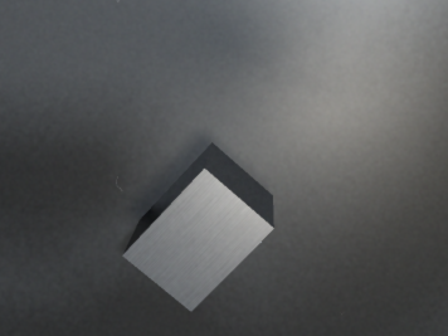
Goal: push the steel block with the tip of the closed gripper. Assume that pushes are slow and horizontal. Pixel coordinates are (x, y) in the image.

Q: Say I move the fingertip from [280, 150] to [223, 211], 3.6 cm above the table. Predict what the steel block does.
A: It slides along with almost no turn.
